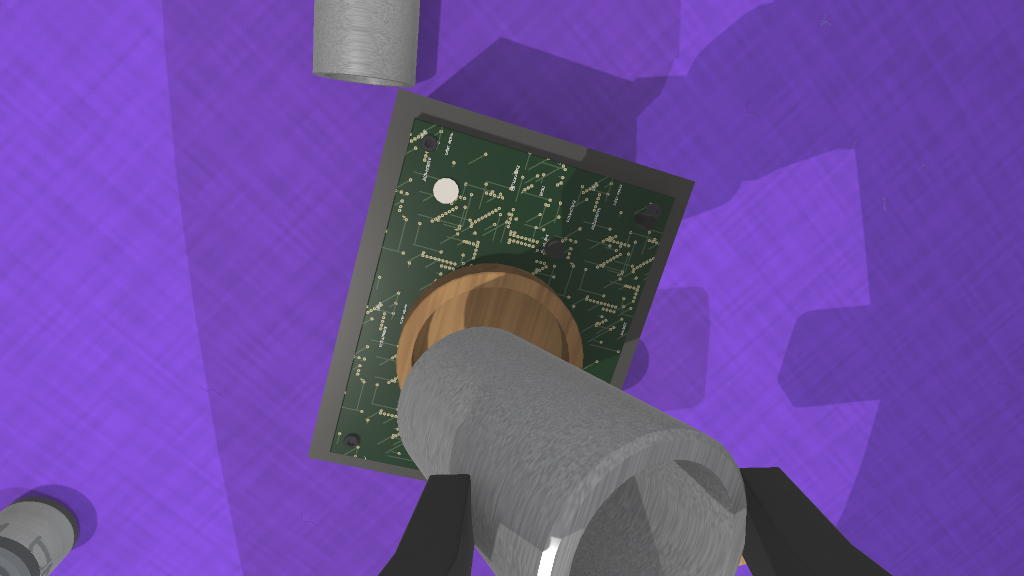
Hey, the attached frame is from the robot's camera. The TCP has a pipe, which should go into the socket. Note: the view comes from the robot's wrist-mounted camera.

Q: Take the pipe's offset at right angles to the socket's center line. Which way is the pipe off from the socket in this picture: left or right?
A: left

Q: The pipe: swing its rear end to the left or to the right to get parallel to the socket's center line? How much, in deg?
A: Left, 21°

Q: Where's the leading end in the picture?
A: (475, 404)

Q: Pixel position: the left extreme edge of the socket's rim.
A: (412, 377)

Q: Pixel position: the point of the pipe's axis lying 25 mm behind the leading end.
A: (523, 445)

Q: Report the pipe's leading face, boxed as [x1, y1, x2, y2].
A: [397, 326, 544, 479]

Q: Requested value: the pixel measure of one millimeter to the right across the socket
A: 3.6

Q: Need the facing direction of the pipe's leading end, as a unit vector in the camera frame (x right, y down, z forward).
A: [-0.45, -0.17, 0.88]

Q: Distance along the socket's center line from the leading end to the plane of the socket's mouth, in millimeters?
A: 23.4 mm

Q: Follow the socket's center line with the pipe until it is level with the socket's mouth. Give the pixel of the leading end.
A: (470, 368)
